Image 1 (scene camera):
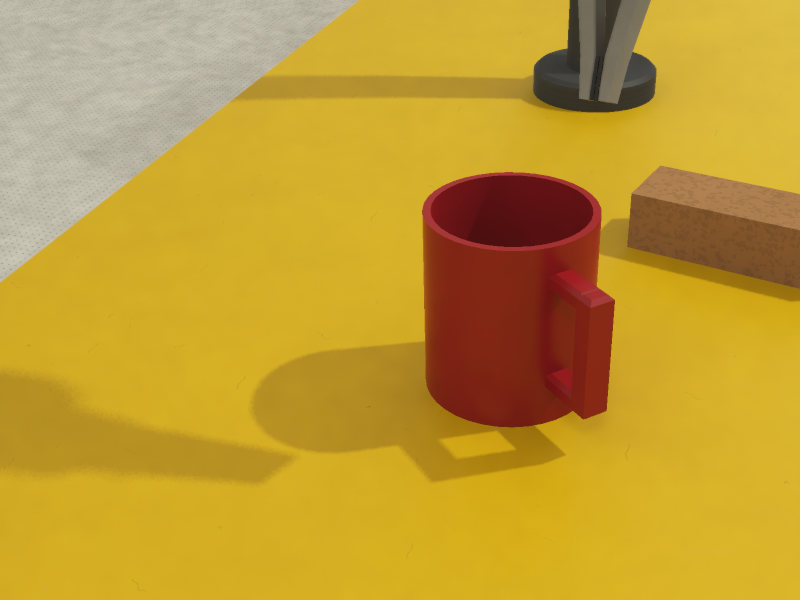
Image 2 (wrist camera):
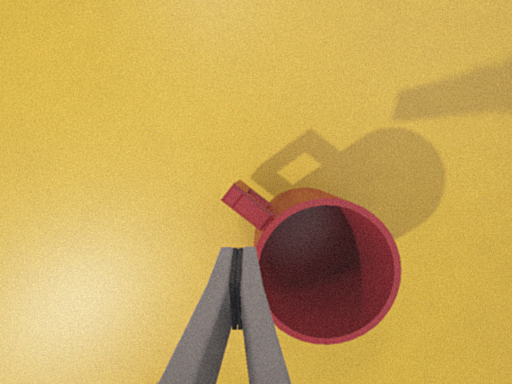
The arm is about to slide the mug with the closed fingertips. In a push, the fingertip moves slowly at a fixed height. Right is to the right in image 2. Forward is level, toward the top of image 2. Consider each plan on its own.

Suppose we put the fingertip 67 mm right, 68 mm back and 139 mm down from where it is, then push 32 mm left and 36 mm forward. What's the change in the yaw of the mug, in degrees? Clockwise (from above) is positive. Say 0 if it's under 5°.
14

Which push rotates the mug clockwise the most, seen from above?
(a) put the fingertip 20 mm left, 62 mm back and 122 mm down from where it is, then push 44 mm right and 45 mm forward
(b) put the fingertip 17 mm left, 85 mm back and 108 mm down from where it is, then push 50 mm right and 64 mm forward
(a)

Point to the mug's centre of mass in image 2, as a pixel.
(303, 242)
